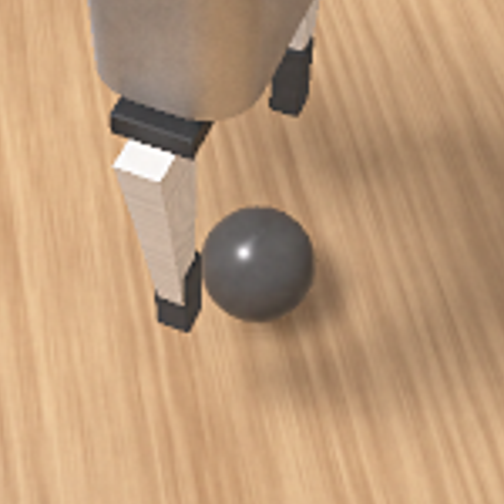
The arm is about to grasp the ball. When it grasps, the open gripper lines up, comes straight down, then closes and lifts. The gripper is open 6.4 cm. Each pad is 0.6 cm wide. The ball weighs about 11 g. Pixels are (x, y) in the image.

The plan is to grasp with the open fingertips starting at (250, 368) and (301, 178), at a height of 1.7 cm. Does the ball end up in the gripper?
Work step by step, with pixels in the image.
Way in: clear.
The fingers overlap it by 1.5 cm from their tips.
Width at the pads: 3.0 cm
Once gripped, the pads press on it about 15° from head-on.
Weight: about 11 g
Center of mass: (257, 264), 0.6 cm horizontally from the middle of where it's gripped
The pads can hold that.
Answer: Yes
